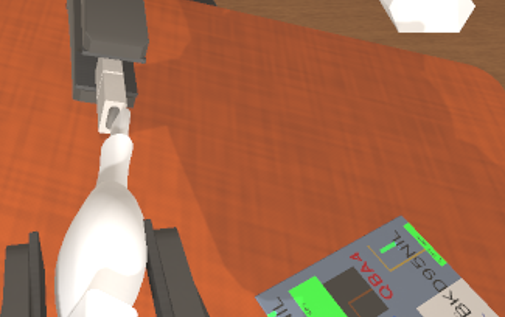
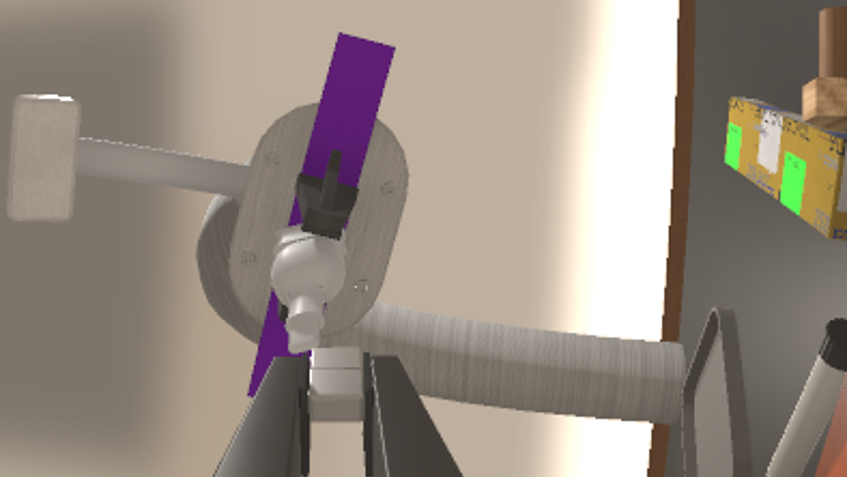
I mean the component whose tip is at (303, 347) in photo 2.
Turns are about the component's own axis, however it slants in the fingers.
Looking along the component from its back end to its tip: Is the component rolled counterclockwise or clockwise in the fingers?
clockwise
